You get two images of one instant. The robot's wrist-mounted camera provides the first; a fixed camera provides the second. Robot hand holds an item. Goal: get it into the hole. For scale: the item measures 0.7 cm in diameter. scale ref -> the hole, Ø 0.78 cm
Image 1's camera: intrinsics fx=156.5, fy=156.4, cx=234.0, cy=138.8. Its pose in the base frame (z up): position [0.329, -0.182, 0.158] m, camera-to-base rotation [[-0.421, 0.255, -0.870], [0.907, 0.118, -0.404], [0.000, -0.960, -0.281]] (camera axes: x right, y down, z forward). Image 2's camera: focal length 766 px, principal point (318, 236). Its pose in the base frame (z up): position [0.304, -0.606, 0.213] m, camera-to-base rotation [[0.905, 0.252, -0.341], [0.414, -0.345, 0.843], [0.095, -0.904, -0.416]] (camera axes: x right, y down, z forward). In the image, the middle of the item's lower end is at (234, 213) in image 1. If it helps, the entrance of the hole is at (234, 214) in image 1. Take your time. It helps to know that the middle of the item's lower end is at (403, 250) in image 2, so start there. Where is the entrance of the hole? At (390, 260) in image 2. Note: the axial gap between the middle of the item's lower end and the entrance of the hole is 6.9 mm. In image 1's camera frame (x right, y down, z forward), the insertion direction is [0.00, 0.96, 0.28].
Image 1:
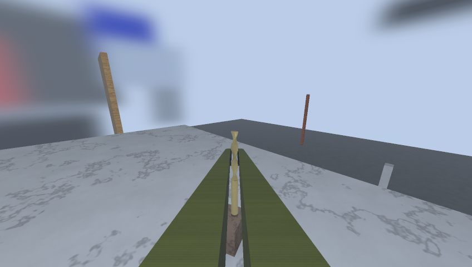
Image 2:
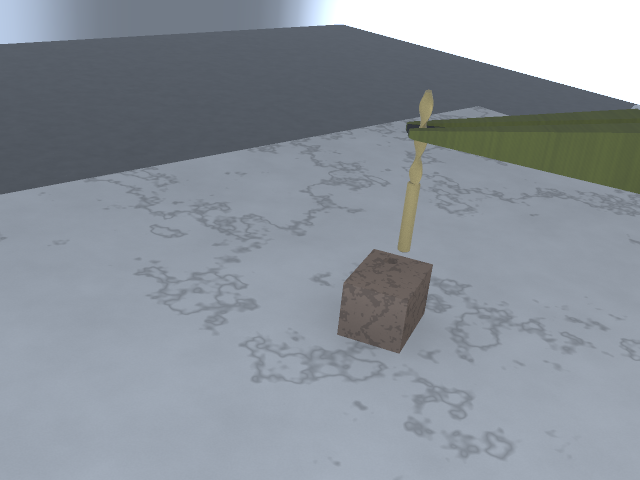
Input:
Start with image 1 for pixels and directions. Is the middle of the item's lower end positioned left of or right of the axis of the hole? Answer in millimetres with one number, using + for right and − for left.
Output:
0.0
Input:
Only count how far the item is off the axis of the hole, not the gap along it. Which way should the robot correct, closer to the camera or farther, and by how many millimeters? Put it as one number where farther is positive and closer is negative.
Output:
+6.0 mm
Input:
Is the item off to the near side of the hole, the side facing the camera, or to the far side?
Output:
near
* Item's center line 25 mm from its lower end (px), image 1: (234, 192)
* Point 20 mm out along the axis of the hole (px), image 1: (234, 198)
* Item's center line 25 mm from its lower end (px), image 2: (410, 208)
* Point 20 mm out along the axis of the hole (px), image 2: (395, 227)
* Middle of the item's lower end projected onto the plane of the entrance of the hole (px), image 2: (401, 261)
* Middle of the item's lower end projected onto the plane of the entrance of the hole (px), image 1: (234, 218)
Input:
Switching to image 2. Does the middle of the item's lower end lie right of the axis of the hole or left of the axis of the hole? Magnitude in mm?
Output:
6.0 mm right
